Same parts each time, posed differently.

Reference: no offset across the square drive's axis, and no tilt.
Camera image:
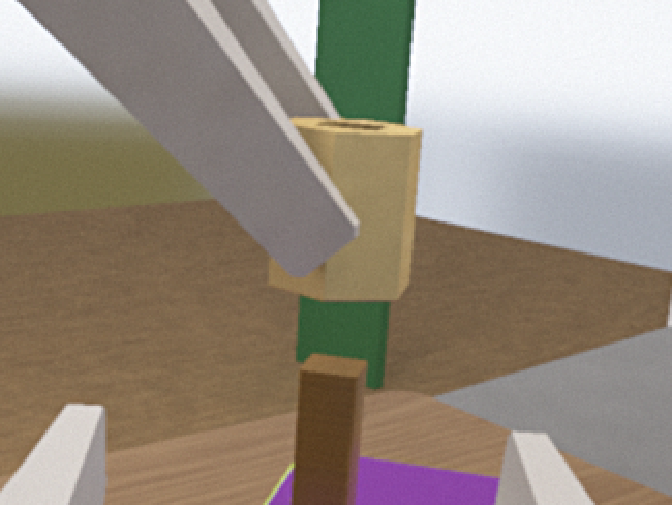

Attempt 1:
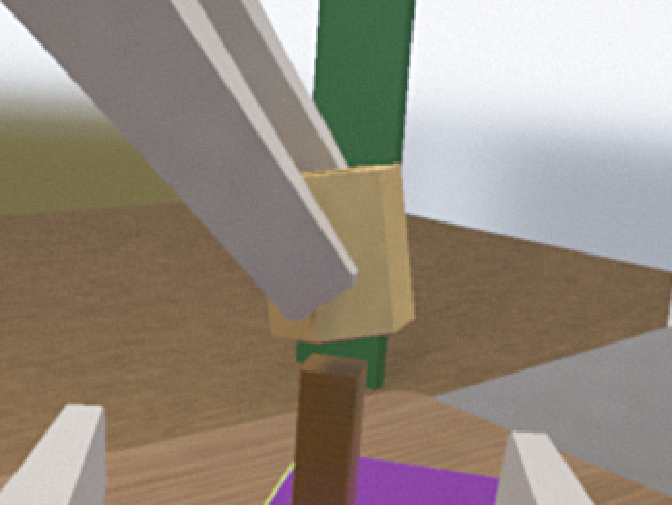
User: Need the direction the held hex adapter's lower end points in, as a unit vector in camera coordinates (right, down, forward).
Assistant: [0.09, 0.98, 0.16]

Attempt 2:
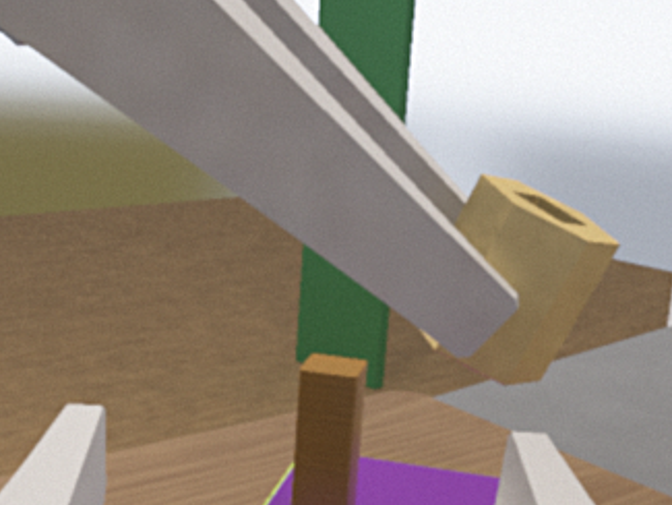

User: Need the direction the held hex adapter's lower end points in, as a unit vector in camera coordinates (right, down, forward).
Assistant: [-0.42, 0.85, 0.33]

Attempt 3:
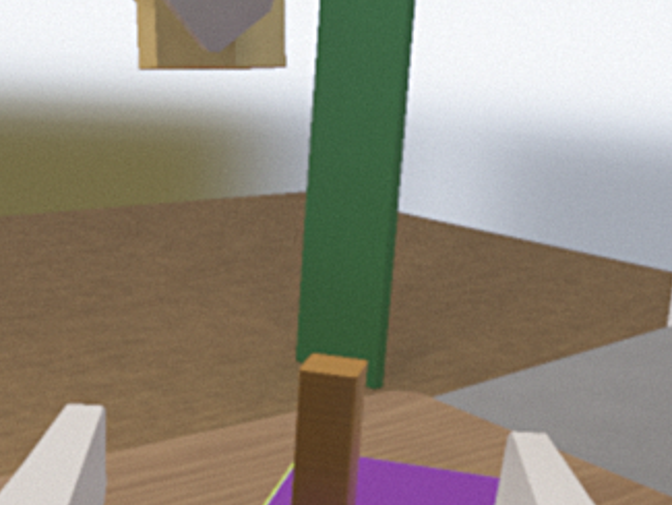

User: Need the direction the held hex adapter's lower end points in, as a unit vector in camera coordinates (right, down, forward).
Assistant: [0.01, 0.98, 0.20]

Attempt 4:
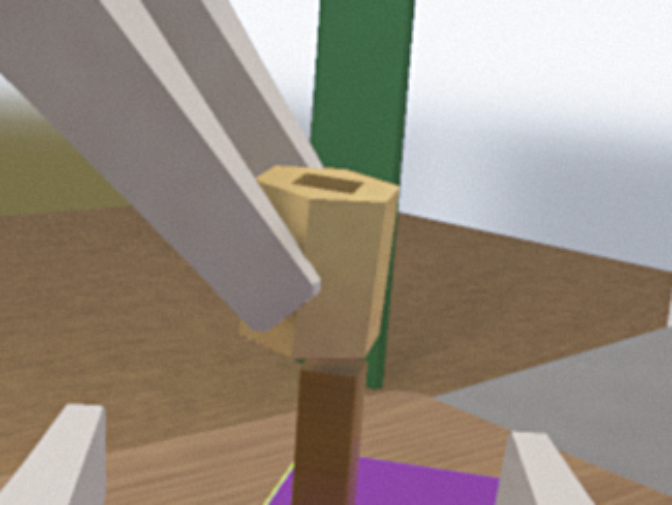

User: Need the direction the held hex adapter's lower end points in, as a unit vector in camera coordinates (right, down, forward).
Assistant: [-0.12, 0.94, 0.33]
